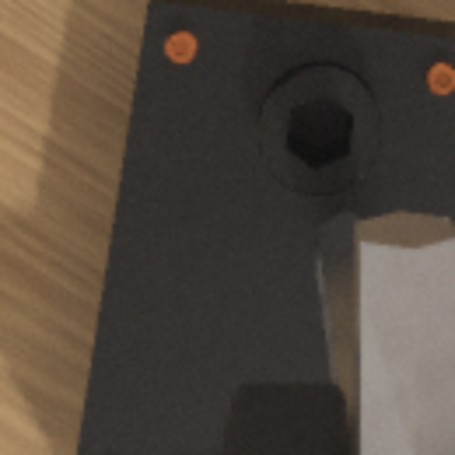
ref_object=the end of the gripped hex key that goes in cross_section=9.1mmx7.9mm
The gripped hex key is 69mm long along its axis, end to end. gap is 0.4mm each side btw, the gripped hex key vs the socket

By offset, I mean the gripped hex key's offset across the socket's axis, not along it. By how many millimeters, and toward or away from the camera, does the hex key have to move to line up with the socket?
13.6 mm toward the camera.
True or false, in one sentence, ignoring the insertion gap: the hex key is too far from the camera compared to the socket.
True, it is too far from the camera.
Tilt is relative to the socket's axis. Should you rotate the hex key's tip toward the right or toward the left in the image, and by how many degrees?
Toward the right, 2°
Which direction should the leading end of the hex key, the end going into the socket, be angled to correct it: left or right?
right
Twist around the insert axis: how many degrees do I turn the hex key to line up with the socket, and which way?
8°, clockwise
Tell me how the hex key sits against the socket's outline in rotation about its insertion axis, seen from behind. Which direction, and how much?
Counterclockwise, 8 degrees
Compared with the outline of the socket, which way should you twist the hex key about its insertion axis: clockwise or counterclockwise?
Twist it clockwise.
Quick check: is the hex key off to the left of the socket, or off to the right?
It's off to the right.
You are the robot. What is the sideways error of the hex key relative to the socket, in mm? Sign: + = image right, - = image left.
+1.5 mm
